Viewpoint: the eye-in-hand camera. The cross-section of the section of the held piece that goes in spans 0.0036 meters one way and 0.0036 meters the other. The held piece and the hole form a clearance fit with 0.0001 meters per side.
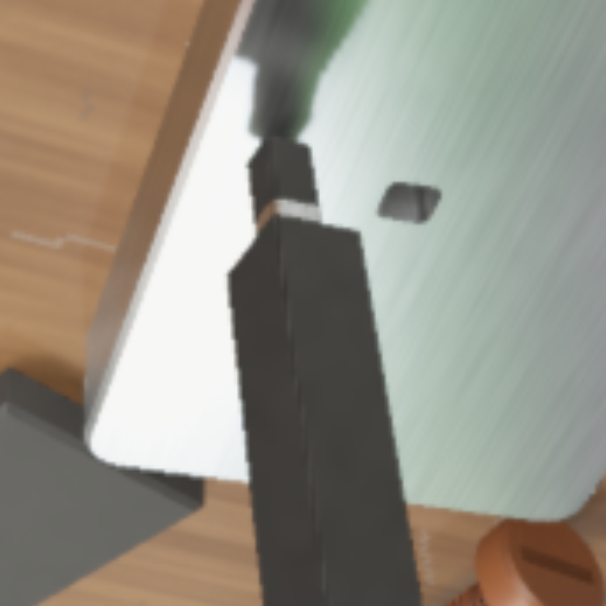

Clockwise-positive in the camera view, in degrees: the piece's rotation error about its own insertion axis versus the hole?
10°

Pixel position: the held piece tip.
(278, 154)

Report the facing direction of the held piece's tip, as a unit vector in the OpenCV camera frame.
[-0.06, -0.76, 0.65]

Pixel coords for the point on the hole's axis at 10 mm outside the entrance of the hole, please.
(423, 320)

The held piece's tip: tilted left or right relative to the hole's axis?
left

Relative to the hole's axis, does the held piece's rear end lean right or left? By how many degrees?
3 deg right

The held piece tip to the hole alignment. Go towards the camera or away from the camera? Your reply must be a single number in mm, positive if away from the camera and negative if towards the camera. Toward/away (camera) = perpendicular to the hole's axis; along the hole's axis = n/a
7.2

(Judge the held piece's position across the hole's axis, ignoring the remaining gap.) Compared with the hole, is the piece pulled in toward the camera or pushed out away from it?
Pulled in

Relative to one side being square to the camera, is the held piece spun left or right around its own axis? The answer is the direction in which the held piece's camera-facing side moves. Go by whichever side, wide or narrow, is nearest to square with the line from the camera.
right

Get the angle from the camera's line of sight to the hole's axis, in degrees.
49

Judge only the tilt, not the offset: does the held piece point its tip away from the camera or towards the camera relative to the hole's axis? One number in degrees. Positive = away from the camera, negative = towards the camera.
-6

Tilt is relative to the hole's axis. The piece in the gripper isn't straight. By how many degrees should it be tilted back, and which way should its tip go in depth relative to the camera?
6°, tip away from the camera

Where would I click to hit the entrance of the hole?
(409, 202)

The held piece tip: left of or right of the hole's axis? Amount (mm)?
8.3 mm left

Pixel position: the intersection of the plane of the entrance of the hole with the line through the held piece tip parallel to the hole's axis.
(277, 141)
